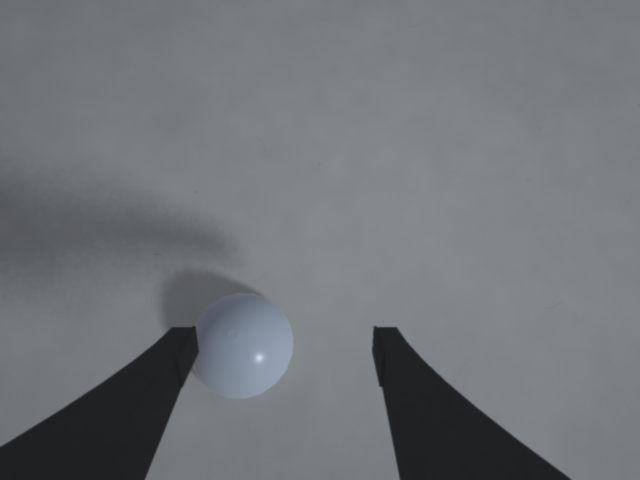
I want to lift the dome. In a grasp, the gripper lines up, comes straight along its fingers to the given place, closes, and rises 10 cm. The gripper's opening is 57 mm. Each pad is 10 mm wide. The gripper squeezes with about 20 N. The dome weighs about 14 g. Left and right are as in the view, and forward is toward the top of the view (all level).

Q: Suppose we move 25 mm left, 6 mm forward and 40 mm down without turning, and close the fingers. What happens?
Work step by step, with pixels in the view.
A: Open fingertips: [166, 340] and [301, 340]
Their height above the table: 8 mm
Way in: clear.
The fingers overlap it by 17 mm from their tips.
Width at the pads: 42 mm
Once gripped, the pads press on it about 15° from head-on.
Weight: about 14 g
Center of mass: [239, 340]
The pads can hold that.
Answer: It's held firmly, and lifts cleanly.

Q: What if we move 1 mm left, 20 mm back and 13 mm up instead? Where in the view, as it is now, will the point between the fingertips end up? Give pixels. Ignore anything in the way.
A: [275, 404]

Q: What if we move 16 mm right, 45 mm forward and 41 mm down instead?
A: [328, 258]

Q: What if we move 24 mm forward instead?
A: [287, 270]

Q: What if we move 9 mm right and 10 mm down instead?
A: [314, 344]

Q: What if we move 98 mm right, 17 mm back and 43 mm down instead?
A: [528, 399]

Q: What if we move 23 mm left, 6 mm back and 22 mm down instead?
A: [227, 367]
